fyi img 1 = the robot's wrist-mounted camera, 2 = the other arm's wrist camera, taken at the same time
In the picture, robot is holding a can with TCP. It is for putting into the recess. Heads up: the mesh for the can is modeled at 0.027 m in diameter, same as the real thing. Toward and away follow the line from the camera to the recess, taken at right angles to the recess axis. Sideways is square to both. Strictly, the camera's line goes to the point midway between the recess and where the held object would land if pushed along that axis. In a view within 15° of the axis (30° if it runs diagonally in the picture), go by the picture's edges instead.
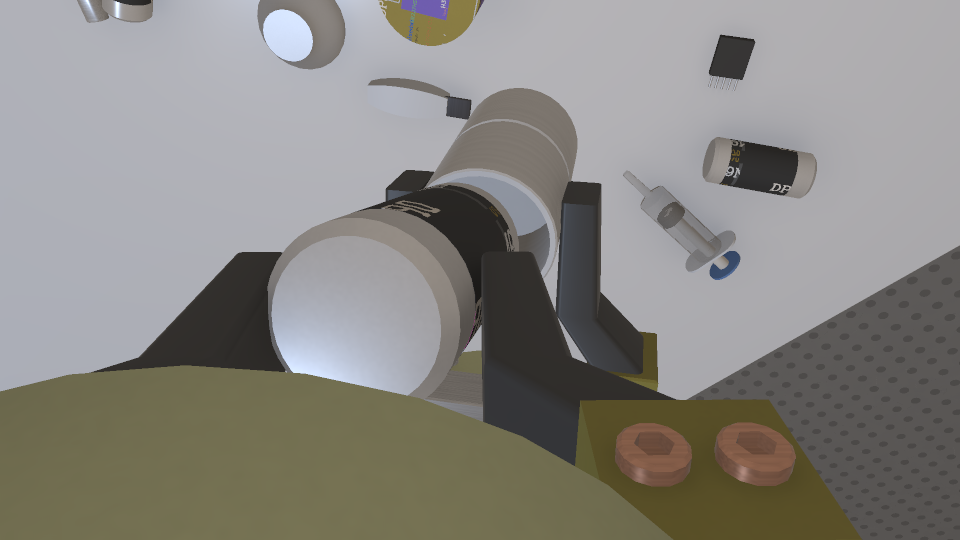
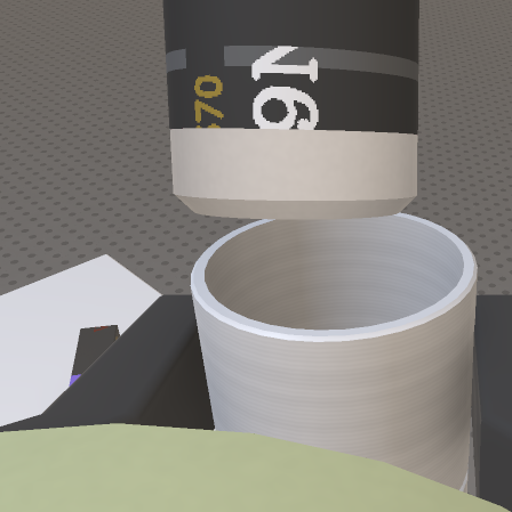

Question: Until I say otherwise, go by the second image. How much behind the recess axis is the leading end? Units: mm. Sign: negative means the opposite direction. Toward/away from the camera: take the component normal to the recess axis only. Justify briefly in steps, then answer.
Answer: The second image: leading end at (299, 211), recess at (336, 261)
The first image: leading end at (457, 245), recess at (481, 239)
Let g be the gap along the axis, d the offset away from the second image's camera, and s the offset to the right in the second image
s ≈ -3.9 mm
In the second image it looks 6.0 mm out along the axis: 0.89 g + 0.46 d + 0.01 s = 6.0
In the first image it looks 3.2 mm out along the axis: 0.52 g - 0.74 d - 0.43 s = 3.2
Solving: g = 5.8 mm, d = 2.0 mm
Answer: 2.0

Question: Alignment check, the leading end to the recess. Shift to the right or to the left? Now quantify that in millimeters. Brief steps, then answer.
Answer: Leading end at (299, 211), recess at (336, 261)
Gap along the axis ≈ 5.8 mm
Pushed straight in, it lands at (302, 256)
Its miss has a component of 33.4 px to the left
Scale that way ≈ 8.6 px/mm
Offset = 33.4 / 8.6 = 3.9 mm
Answer: right, 3.9 mm

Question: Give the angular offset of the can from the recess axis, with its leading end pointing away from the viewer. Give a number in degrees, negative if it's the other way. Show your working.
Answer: If it were straight, the can would be seen about 67° from end-on
It's seen about 86° from end-on
Its rear end leans 86 - 67 = 19° away from the viewer, so its leading end points toward the viewer
Answer: -19

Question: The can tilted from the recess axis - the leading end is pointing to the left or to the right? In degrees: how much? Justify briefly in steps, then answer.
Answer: Leading end at (299, 211)
20 mm back along its center line: (295, 27)
If it were straight, that would be at (283, 28)
The difference has a component of 10.9 px to the right
At about 9.66 px/mm, that's 10.9 / 9.66 = 1.1 mm
Its rear end leans asin(1.1 / 20) = 3° that way, so its leading end points to the left
Answer: left, 3°
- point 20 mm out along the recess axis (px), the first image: (461, 288)
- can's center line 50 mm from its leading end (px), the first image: (376, 307)
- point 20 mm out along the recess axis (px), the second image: (326, 90)
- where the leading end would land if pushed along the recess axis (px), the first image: (463, 232)

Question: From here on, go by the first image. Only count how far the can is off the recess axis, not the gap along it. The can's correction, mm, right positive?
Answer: 4.3 mm
